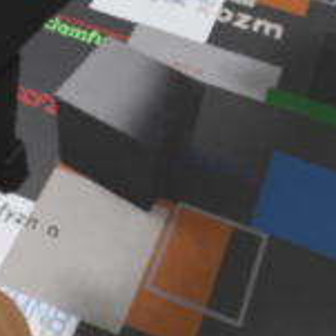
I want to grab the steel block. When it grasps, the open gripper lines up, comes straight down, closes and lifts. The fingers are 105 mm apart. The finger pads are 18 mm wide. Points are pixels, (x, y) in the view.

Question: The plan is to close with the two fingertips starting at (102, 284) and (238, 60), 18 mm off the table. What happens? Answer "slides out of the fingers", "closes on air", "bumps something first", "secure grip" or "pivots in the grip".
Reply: secure grip
